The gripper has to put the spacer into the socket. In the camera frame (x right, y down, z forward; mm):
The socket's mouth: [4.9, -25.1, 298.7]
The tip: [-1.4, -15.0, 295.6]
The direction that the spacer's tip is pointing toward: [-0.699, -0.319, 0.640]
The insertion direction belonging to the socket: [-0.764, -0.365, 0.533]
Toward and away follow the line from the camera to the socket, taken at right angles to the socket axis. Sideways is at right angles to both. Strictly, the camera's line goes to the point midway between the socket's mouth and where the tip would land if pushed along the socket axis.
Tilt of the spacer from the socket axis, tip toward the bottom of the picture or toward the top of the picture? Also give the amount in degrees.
down, 1°

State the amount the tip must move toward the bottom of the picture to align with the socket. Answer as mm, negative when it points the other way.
-12

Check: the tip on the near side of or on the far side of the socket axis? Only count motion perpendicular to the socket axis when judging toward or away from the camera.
near side

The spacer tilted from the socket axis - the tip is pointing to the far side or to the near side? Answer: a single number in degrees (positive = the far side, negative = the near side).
8
